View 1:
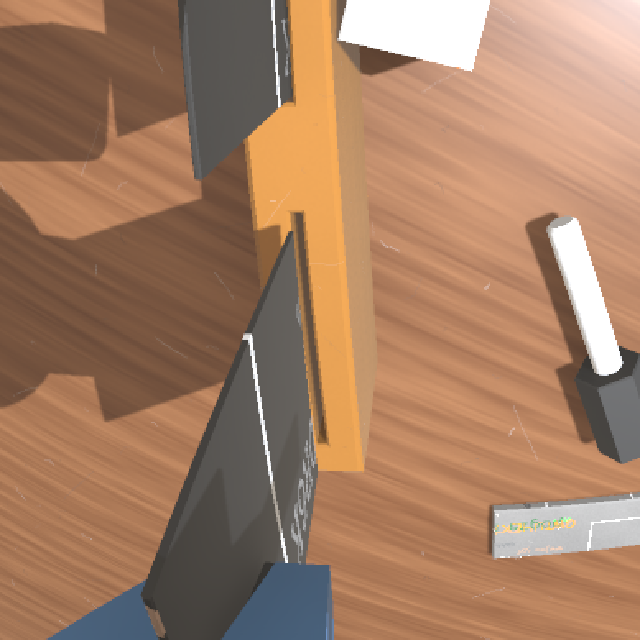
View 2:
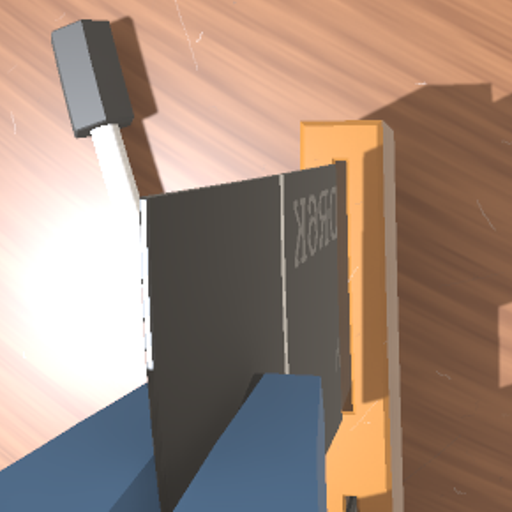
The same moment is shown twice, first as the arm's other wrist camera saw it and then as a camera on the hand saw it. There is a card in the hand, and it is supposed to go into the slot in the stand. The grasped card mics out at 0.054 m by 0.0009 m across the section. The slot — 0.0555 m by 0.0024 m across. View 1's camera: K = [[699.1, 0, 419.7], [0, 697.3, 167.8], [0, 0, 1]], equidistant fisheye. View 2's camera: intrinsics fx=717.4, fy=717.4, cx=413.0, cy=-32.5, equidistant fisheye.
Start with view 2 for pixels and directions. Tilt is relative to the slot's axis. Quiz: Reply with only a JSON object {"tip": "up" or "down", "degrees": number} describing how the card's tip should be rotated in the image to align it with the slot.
{"tip": "down", "degrees": 2.5}

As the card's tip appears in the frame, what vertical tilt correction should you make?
Tip tilted down

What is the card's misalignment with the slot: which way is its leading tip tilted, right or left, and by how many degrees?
Right, 3.0 degrees
